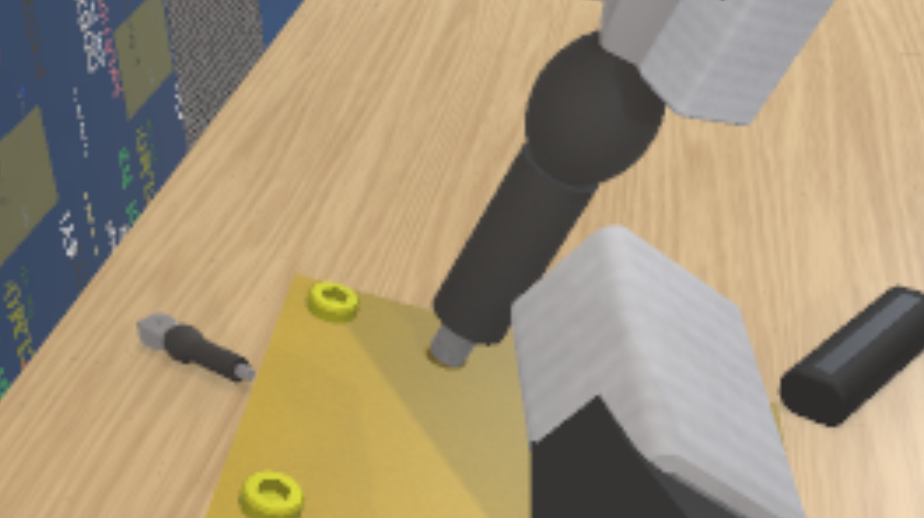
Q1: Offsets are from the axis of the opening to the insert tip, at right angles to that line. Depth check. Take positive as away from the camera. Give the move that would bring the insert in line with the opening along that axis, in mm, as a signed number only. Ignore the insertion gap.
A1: +2
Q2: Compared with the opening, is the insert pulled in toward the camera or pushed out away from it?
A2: Pulled in
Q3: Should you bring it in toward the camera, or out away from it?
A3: Out away from it
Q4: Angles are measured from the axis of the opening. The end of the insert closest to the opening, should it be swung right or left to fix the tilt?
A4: It should be swung right.
